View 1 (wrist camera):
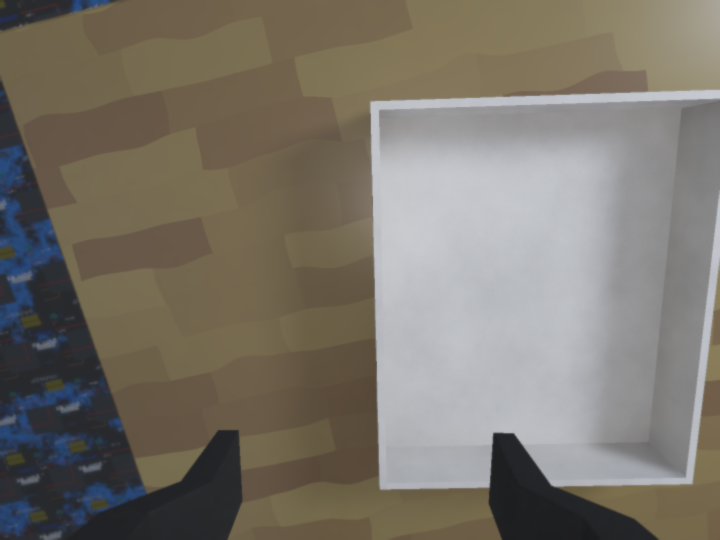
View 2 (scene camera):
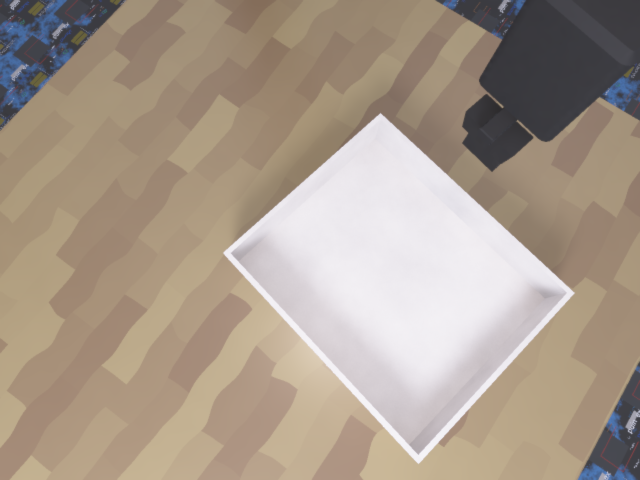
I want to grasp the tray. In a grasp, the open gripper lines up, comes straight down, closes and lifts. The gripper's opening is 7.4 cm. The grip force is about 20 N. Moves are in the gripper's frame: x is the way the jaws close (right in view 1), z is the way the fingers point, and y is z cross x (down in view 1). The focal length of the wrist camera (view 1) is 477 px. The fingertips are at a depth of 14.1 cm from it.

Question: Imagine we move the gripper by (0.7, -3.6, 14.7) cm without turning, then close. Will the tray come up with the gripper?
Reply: Yes.

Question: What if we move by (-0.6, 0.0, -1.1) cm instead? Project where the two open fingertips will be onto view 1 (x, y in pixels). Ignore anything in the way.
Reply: (207, 489) and (476, 492)

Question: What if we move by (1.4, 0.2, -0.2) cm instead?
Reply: (287, 475) and (540, 478)

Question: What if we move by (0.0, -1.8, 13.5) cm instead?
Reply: (299, 294) and (430, 295)

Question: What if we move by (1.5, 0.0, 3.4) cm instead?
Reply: (304, 411) and (507, 413)

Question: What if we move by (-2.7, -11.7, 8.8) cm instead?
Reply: (219, 98) and (391, 98)
